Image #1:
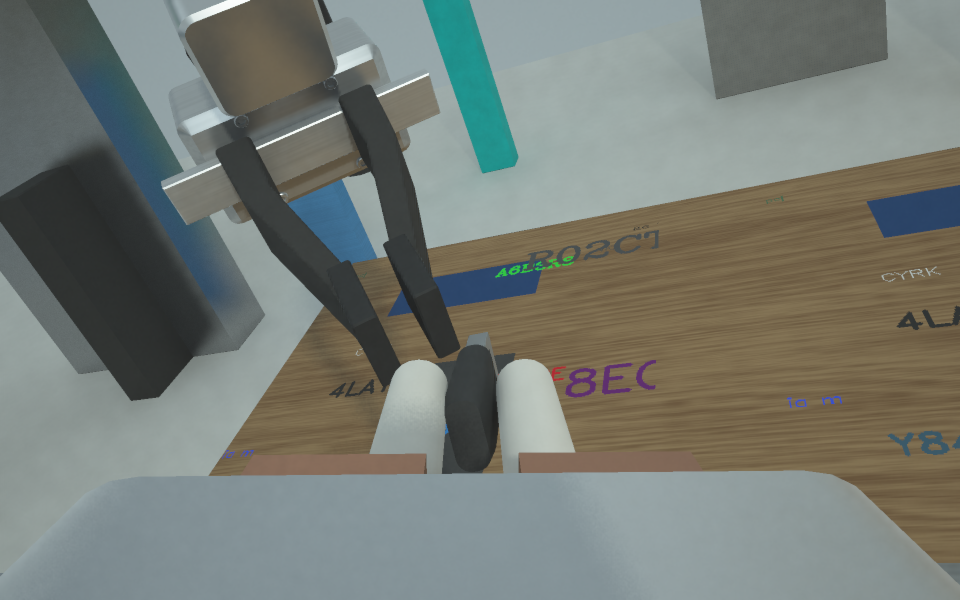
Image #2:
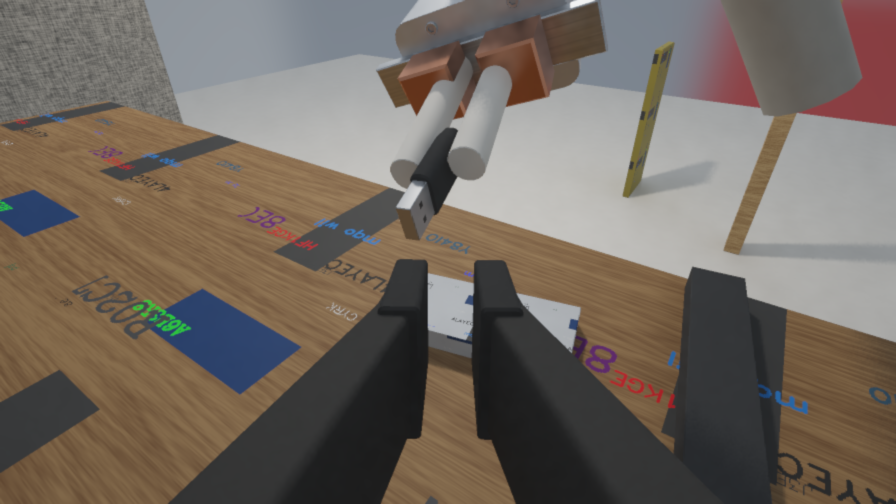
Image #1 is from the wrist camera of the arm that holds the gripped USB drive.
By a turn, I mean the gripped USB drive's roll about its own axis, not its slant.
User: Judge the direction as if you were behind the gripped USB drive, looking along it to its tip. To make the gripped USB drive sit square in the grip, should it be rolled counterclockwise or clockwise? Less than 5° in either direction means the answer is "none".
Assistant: Clockwise
